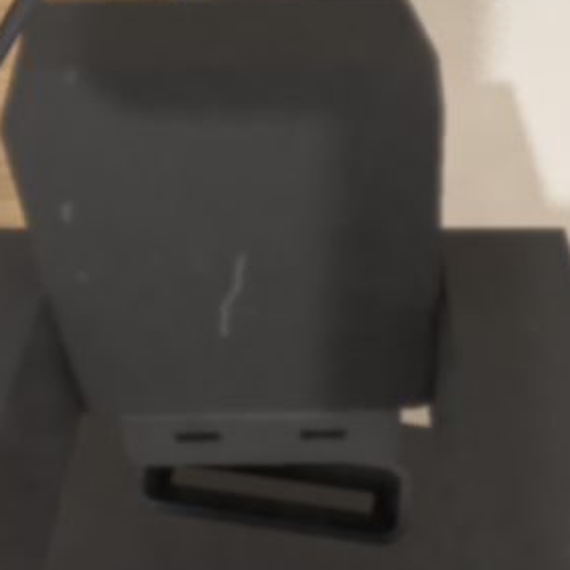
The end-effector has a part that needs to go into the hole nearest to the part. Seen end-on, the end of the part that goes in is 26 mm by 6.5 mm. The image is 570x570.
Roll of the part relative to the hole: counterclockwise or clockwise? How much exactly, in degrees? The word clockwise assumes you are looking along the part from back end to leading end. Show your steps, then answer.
Across its leading end, its midline runs from (130, 436) to (401, 431)
Matched to the hole, that would run from (134, 418) to (400, 450)
So it's rolled about 9° counterclockwise
Answer: 9 deg counterclockwise

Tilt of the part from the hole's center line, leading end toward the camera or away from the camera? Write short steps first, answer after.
If it were straight, the part would be seen about 26° from end-on
It's seen about 32° from end-on
Its back end leans 32 - 26 = 6° away from the camera, so its leading end points toward the camera
Answer: Toward

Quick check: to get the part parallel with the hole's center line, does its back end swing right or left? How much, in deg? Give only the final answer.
1 deg right

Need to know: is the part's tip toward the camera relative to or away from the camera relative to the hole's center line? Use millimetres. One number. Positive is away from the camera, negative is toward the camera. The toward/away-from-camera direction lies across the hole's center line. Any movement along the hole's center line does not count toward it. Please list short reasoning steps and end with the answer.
Leading end at (265, 434), hole at (271, 484)
Gap along the axis ≈ 11.5 mm
Pushed straight in, it lands at (270, 485)
Its miss has a component of 0.5 px toward the camera
Scale that way ≈ 9.49 px/mm
Offset = 0.5 / 9.49 = 0.1 mm
Answer: -0.1
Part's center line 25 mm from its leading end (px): (244, 265)
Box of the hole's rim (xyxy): [143, 437, 400, 534]
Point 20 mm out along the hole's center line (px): (262, 390)
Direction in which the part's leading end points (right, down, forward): [0.04, 0.77, 0.63]
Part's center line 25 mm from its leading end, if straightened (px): (251, 292)
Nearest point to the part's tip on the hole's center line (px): (266, 433)
